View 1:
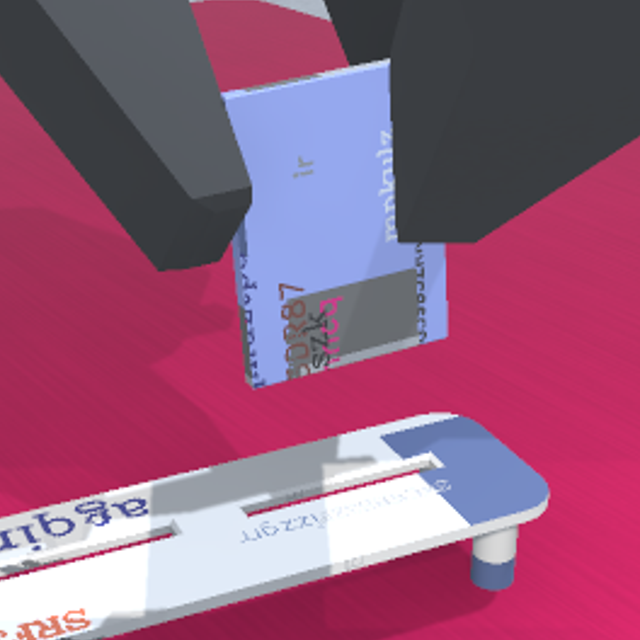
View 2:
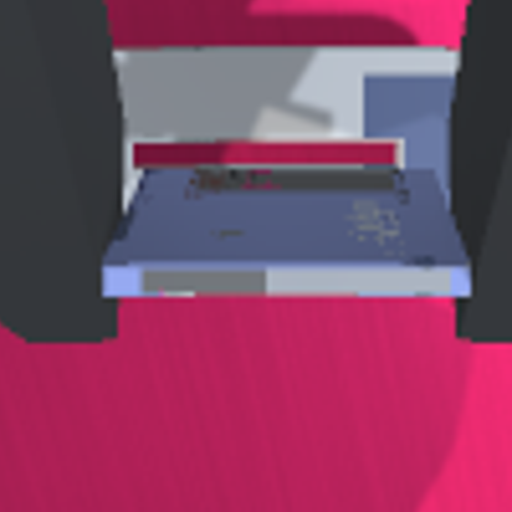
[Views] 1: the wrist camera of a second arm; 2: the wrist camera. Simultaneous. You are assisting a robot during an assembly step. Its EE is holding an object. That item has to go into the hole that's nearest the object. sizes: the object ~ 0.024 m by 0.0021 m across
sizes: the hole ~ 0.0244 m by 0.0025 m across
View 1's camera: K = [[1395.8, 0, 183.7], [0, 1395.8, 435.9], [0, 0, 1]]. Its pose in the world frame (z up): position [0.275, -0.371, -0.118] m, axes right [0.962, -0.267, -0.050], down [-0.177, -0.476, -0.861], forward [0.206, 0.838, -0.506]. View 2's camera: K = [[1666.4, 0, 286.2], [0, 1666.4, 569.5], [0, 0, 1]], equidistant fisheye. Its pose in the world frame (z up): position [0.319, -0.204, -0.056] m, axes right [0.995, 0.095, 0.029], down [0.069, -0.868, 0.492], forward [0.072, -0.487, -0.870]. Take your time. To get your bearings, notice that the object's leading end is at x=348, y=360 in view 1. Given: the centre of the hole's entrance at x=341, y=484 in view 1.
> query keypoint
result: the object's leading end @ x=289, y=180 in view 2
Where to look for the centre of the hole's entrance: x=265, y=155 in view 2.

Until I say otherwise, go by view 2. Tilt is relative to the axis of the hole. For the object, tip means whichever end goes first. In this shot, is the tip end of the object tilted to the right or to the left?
It's tilted to the right.
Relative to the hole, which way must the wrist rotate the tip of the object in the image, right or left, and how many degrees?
Left, 2.2 degrees
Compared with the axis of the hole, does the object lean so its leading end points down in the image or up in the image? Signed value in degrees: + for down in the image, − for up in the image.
4.3
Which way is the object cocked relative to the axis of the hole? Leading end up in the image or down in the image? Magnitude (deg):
4.3° down
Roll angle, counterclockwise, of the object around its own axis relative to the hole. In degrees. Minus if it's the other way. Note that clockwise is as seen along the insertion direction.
0.0
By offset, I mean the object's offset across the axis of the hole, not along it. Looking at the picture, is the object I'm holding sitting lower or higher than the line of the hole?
higher
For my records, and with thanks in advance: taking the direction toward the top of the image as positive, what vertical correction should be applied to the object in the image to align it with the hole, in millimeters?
-1.9 mm
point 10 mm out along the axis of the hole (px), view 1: x=341, y=408
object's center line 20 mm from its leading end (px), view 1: x=337, y=187
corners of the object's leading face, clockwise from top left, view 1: x=246, y=383, x=438, y=332, x=447, y=338, x=253, y=390
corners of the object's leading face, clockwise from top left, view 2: x=144, y=168, x=433, y=169, x=433, y=193, x=145, y=193
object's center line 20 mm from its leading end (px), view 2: x=287, y=236
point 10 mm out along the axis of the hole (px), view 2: x=267, y=186
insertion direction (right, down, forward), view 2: [-0.03, -0.49, 0.87]
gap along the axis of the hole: 14.8 mm
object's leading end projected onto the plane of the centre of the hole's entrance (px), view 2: x=284, y=135
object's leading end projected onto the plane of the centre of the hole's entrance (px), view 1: x=347, y=472
